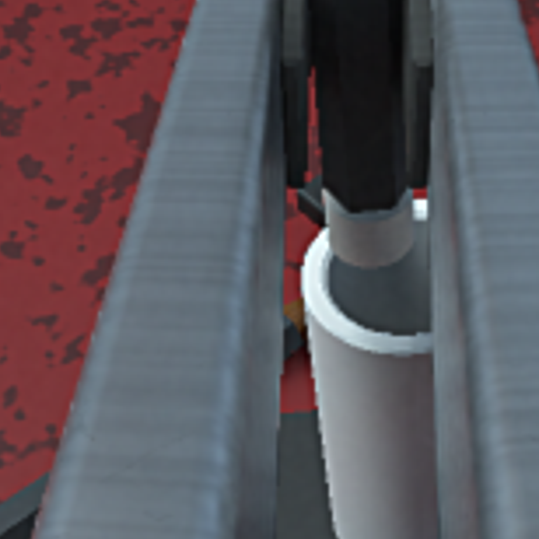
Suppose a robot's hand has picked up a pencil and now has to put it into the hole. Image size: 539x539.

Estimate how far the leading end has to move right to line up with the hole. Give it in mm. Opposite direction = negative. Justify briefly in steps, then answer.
Leading end at [371, 240], hole at [404, 270]
Gap along the axis ≈ 5.9 mm
Pushed straight in, it lands at [373, 275]
Its miss has a component of 31.0 px left
Scale that way ≈ 9.2 px/mm
Offset = 31.0 / 9.2 = 3.4 mm
Answer: 3.4
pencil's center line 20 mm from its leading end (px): [363, 105]
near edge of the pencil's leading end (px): [372, 266]
